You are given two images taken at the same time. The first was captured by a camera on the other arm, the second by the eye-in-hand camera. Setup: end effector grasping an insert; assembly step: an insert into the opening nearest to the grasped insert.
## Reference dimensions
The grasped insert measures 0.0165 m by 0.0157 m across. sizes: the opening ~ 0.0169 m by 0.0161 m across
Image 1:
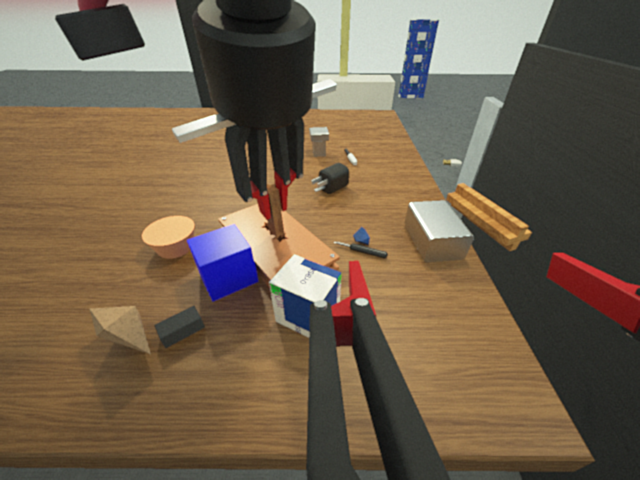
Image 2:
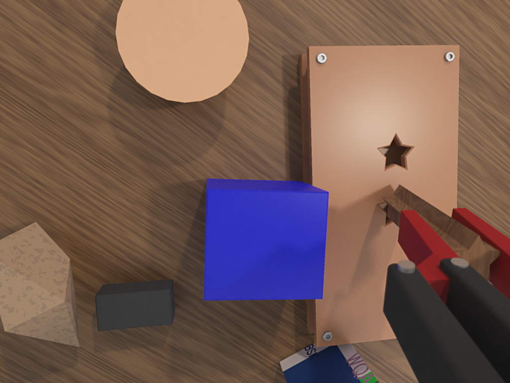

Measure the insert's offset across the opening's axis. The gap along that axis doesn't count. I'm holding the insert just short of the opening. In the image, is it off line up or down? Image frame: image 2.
up
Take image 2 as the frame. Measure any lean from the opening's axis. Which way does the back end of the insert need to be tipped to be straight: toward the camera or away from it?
The back end needs to be tipped away from the camera.
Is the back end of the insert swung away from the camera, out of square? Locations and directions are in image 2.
No
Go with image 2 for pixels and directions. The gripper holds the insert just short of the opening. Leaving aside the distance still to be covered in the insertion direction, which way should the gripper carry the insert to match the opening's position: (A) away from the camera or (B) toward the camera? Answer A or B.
A
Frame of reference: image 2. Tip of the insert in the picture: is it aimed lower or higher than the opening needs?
higher
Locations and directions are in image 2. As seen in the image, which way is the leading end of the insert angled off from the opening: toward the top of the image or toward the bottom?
top
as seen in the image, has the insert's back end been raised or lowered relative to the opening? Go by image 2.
it's been lowered.
